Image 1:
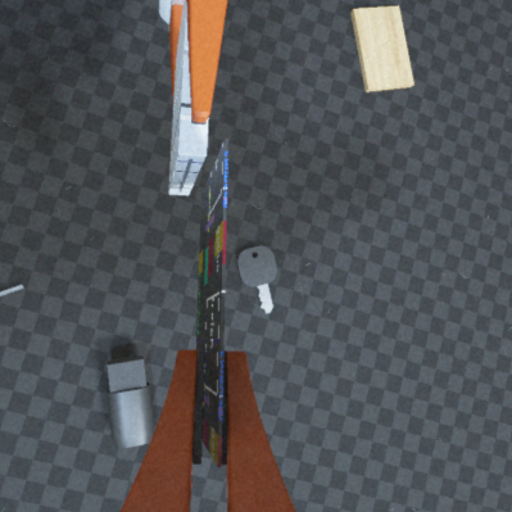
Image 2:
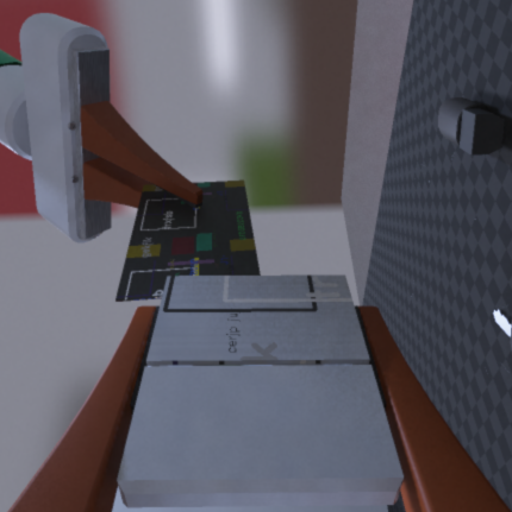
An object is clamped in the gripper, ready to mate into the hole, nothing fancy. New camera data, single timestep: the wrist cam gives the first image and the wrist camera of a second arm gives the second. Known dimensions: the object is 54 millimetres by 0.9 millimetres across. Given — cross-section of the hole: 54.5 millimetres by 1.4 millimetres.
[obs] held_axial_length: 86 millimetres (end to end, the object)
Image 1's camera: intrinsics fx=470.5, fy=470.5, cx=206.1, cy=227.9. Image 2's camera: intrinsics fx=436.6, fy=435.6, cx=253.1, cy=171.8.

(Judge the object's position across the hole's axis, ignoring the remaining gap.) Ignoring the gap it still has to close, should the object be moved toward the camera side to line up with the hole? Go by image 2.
Yes
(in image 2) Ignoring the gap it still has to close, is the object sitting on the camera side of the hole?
No
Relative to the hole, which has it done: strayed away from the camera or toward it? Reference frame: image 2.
away
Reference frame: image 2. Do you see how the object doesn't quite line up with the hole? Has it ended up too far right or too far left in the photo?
It's ended up too far left.
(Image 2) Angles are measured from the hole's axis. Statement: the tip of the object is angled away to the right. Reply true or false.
true
